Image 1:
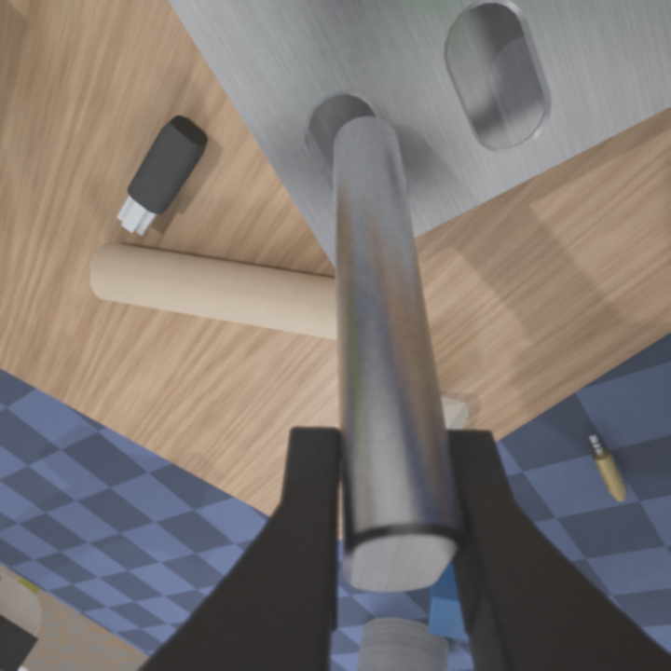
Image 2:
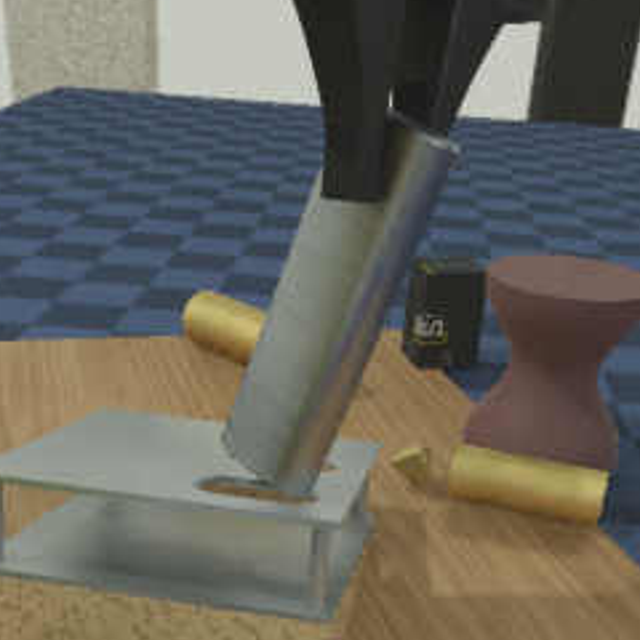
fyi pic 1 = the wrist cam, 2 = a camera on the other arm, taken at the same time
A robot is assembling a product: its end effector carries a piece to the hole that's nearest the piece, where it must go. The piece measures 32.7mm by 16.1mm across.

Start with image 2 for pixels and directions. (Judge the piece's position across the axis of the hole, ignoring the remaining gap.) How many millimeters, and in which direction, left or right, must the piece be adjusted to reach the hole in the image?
1.8 mm, left
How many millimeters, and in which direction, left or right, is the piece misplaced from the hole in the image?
1.8 mm, right
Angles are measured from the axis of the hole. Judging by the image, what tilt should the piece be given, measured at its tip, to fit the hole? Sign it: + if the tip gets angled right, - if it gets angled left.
16°
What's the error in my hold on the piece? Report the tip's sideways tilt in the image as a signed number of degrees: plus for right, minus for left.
-16°
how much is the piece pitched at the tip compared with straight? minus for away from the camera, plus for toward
-12°
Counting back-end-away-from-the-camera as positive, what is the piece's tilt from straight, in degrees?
-12 degrees
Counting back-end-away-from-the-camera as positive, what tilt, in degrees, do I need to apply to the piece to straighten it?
12 degrees
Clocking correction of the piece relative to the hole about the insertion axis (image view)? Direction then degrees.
CCW 30 deg
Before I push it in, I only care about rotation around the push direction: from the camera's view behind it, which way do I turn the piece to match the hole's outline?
Counterclockwise
